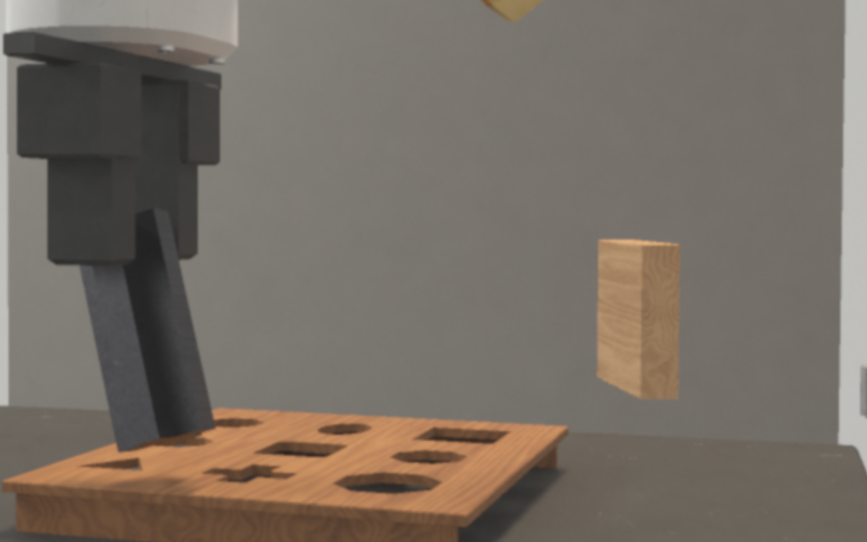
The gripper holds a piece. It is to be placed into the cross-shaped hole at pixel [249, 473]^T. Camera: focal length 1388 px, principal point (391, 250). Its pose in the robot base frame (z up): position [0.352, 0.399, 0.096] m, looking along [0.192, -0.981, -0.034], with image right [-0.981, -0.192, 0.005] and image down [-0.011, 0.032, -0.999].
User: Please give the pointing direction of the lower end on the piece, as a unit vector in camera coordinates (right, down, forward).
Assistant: [0.24, 0.96, -0.17]

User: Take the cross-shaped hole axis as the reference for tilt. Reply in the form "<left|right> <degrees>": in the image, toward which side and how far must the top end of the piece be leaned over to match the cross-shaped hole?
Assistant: right 12

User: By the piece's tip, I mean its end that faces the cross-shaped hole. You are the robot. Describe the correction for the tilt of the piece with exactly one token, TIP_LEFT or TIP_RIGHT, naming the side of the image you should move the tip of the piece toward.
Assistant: TIP_LEFT

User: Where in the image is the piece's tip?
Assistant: (167, 440)

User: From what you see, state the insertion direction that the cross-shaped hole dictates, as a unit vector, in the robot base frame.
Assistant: [0.00, 0.00, -1.00]

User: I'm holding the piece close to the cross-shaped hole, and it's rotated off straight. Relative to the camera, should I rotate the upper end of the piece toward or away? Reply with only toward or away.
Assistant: toward

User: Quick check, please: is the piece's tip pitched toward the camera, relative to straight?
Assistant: Yes

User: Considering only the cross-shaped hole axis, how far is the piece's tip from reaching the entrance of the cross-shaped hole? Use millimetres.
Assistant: 12.1 mm

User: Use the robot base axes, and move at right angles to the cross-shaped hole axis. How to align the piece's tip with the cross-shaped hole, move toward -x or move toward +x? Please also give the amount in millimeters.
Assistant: 19.2 mm -x

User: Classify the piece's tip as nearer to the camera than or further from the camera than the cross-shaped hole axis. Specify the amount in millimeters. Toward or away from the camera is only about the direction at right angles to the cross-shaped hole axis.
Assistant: 11.0 mm nearer

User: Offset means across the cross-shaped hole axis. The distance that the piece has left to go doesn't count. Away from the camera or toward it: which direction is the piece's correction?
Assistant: Away from the camera.

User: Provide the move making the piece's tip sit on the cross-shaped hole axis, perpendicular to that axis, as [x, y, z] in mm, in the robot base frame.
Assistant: [-19.2, -18.1, 0.0]

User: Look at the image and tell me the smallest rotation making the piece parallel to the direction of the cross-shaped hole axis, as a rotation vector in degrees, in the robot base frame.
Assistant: [-9, -16, 0]

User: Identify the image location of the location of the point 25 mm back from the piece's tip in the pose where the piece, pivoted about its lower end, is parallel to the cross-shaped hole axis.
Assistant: (167, 354)

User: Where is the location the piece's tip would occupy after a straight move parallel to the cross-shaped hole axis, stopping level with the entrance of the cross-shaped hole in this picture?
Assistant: (167, 482)

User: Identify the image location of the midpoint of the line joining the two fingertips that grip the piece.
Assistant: (126, 262)

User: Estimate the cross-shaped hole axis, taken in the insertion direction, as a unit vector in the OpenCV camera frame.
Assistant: [0.00, 1.00, 0.03]

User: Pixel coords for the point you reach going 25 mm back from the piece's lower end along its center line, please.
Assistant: (149, 356)

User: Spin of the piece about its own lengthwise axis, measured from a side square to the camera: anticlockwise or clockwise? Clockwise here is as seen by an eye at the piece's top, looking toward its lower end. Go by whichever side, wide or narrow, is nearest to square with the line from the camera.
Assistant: clockwise
